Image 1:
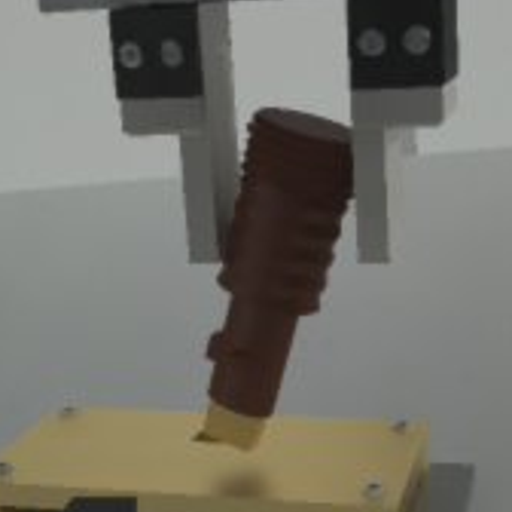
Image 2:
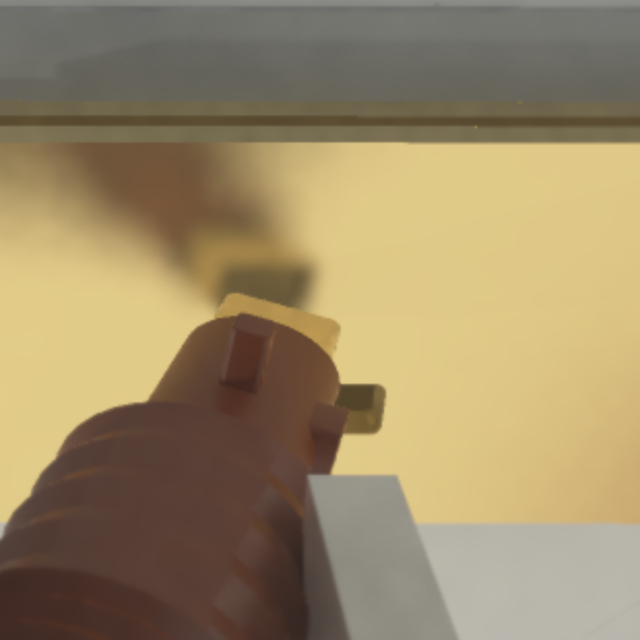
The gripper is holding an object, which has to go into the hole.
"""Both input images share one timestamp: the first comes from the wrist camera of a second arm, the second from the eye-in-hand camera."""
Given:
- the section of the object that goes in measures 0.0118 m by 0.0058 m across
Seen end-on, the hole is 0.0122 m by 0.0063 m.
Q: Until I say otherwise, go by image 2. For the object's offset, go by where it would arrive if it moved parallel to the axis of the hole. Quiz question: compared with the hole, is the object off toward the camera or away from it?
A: Toward it
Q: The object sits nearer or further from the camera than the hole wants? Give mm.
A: Nearer, 13 mm.
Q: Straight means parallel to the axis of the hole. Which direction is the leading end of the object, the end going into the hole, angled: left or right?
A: right
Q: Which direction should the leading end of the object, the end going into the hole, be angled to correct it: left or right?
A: left
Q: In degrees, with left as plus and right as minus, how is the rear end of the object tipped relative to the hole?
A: +17°
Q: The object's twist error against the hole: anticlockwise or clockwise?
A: The twist error is clockwise.
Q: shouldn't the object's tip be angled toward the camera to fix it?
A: yes
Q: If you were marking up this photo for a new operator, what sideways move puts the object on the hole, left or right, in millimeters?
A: Right, 2 mm
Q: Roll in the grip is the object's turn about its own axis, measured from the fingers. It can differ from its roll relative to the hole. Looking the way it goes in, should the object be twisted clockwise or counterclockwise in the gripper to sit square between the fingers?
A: It should be twisted counterclockwise in the gripper.
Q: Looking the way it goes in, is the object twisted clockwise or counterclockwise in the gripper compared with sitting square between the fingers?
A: It's twisted clockwise in the gripper.
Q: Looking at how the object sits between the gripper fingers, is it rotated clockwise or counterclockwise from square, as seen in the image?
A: Clockwise
